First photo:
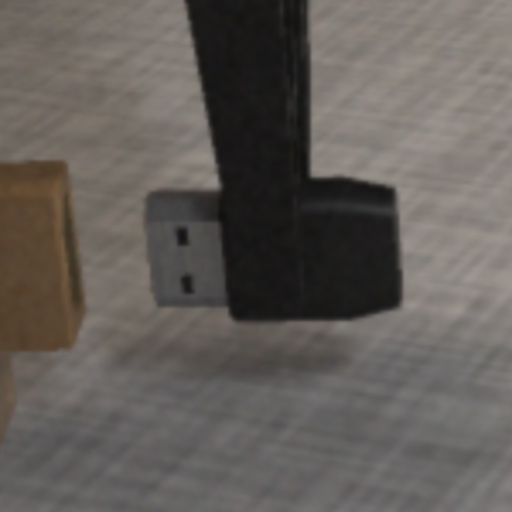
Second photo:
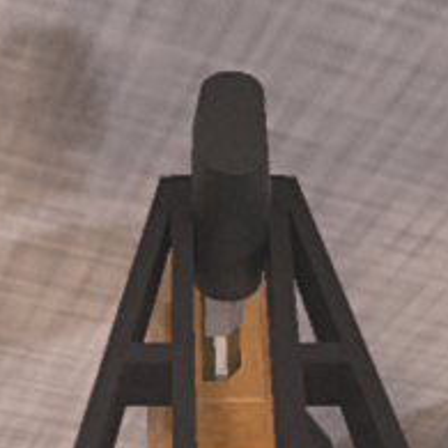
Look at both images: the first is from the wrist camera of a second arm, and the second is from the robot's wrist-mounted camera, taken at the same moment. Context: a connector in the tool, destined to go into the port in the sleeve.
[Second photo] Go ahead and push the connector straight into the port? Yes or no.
Yes. It's lined up and straight, so push it straight in.

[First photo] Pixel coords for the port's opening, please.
(71, 255)

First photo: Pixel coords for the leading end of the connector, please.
(151, 252)

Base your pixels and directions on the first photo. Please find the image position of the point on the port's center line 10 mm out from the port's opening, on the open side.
(155, 253)

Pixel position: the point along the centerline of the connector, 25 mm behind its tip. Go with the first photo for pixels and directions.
(362, 248)

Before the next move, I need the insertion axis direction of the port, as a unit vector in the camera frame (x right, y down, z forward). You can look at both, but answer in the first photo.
[-1.00, 0.02, 0.02]

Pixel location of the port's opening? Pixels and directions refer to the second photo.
(220, 333)

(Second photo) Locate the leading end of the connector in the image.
(222, 289)

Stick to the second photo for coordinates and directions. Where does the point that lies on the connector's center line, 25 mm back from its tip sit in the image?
(231, 148)

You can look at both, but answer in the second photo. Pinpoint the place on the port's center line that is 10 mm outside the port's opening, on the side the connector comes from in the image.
(223, 286)

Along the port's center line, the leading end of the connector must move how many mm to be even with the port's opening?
9.5 mm

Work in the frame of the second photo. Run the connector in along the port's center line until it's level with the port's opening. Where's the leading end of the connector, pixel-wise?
(219, 334)

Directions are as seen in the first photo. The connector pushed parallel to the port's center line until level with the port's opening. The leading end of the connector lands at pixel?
(71, 254)

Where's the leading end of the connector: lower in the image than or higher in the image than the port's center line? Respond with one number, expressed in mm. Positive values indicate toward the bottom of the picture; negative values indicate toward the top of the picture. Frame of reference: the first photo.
-0.1
